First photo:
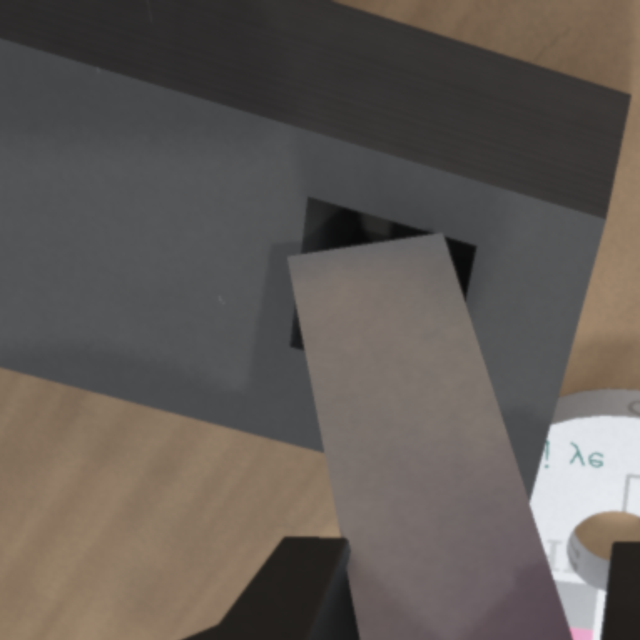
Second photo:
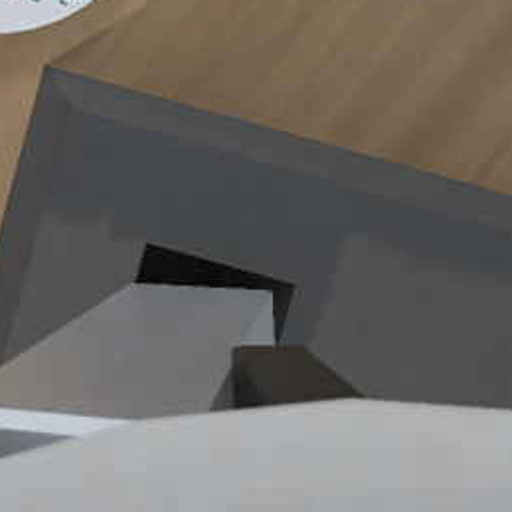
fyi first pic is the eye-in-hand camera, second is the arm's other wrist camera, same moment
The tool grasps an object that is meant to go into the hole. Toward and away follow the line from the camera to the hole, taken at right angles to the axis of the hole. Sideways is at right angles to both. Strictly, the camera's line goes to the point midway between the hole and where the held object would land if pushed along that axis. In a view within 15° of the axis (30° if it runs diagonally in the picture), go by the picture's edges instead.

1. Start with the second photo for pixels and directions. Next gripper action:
Tilt the object's tail end 11° right and 19° away from the camera, pivoting on its leading end. Twist it 17° clockwise, as seen from its tail end. Move the object 0.9 mm right. Then push it straight in.
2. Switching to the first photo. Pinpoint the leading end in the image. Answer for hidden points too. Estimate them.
(376, 304)
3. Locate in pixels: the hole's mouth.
(380, 297)
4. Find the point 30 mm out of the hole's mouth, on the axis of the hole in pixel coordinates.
(314, 436)
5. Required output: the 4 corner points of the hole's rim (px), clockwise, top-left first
(307, 196), (477, 245), (447, 390), (289, 346)
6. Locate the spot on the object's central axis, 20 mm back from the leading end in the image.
(405, 421)
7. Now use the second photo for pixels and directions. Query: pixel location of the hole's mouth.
(200, 338)
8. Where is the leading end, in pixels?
(203, 358)
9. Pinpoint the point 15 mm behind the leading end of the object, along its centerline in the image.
(186, 383)
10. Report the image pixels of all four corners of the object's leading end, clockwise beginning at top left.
(140, 290), (264, 297), (270, 430), (143, 418)
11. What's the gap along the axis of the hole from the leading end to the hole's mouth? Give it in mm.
3.8 mm
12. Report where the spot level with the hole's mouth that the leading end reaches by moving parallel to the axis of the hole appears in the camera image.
(196, 346)
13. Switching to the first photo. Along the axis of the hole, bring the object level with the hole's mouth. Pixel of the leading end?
(383, 289)
